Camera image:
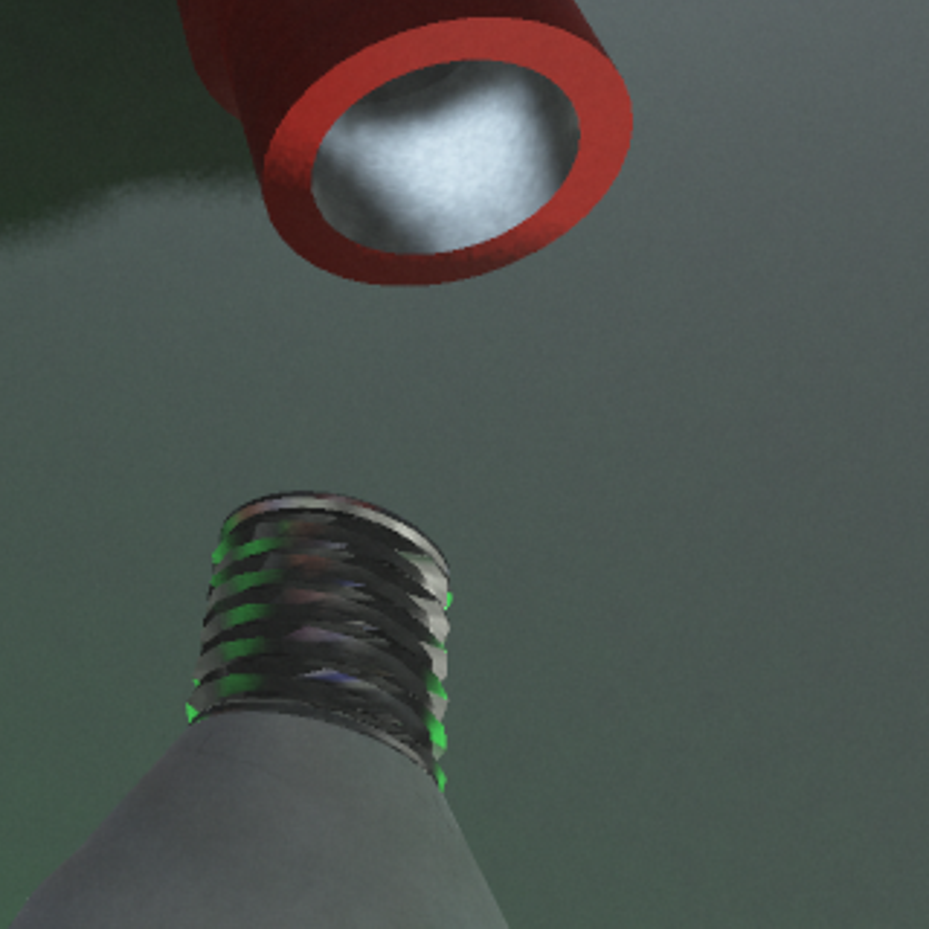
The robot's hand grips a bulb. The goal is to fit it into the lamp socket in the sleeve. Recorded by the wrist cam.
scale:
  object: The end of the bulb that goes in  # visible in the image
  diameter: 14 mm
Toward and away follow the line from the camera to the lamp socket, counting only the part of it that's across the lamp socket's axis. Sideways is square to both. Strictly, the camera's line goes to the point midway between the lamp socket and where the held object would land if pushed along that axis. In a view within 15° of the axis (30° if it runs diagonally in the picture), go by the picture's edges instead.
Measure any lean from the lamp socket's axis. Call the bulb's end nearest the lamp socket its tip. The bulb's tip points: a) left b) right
b
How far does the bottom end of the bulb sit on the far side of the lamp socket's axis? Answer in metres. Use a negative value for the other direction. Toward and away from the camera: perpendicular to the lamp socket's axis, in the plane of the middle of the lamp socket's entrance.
0.0193
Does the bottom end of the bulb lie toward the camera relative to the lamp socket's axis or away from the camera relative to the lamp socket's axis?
Away
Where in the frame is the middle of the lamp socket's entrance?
(444, 162)
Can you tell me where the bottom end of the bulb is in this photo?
(332, 553)
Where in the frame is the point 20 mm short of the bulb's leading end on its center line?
(294, 894)
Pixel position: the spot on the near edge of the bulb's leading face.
(307, 487)
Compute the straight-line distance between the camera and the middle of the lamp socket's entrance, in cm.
8.6 cm
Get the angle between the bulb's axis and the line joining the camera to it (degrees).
58°
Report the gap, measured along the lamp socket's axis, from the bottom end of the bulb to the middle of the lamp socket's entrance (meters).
0.0101 m
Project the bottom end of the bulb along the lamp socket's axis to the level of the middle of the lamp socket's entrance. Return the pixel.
(297, 419)
